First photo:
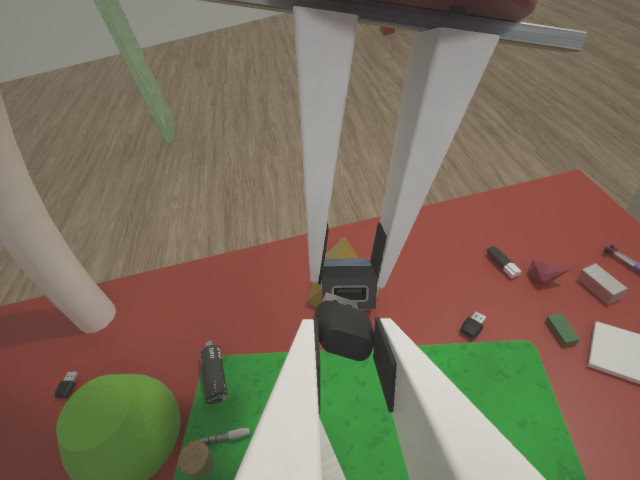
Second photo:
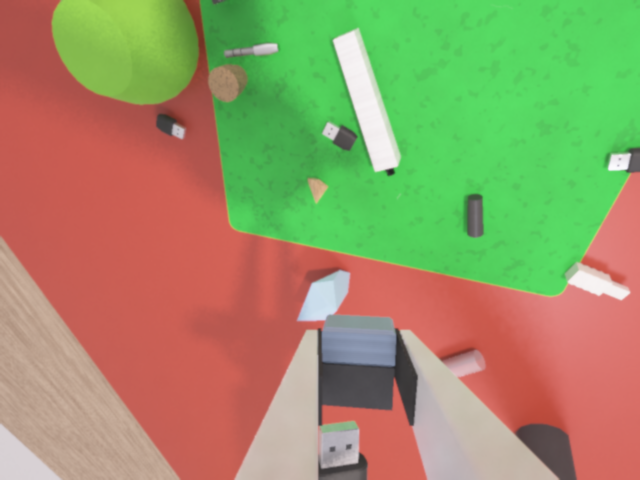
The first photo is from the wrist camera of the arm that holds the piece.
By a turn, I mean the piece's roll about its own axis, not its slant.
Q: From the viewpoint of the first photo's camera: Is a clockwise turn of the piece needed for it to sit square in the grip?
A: No

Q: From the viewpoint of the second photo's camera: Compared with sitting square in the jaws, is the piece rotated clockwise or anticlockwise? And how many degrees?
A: 20° anticlockwise

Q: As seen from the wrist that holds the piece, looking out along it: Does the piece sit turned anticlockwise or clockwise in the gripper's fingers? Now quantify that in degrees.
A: 20° clockwise

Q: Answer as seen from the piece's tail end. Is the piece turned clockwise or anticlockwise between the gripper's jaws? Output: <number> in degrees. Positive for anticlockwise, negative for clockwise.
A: -20

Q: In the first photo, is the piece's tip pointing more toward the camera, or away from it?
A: Away
